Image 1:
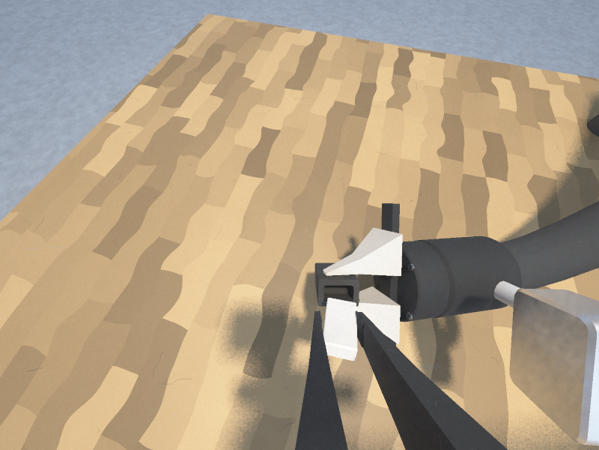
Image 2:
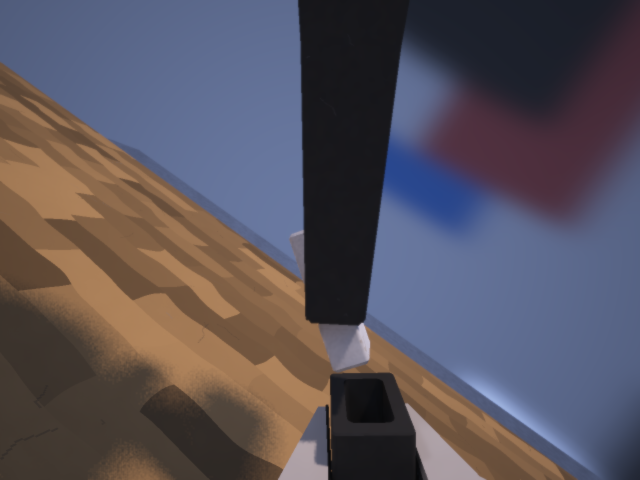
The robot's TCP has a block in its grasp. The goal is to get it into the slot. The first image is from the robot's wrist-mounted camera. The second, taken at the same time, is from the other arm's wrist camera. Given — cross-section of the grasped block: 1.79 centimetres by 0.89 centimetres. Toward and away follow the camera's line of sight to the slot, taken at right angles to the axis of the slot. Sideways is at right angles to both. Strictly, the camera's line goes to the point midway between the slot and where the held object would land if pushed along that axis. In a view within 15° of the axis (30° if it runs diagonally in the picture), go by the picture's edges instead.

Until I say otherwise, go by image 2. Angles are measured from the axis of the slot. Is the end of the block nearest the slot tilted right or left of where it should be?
right

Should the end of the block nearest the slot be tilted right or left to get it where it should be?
left

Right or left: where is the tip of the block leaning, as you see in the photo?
right

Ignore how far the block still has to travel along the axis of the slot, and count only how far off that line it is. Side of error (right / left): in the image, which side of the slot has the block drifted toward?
Left

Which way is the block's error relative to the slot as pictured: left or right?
Left

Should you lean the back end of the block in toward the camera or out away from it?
toward

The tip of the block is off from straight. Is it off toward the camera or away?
toward
